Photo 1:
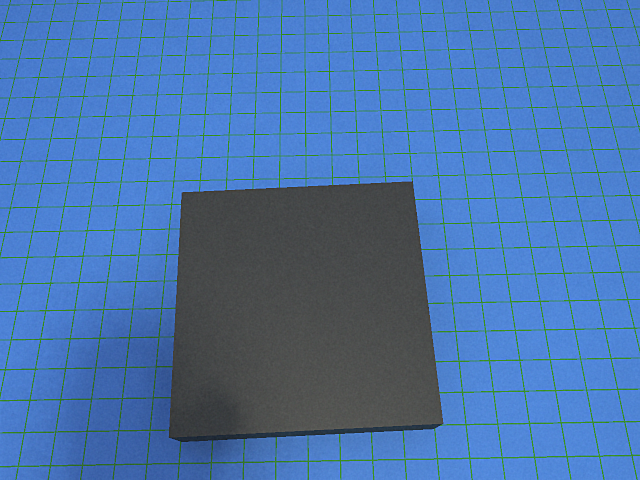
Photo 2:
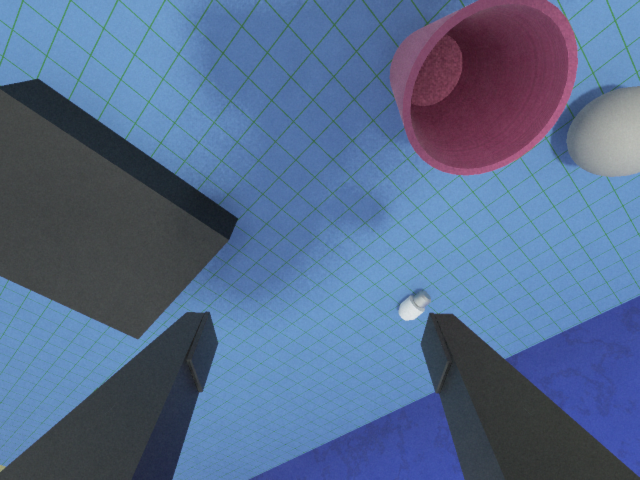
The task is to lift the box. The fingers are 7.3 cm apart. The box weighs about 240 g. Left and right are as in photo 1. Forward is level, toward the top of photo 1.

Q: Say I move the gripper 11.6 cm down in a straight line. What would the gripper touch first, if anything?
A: Nothing
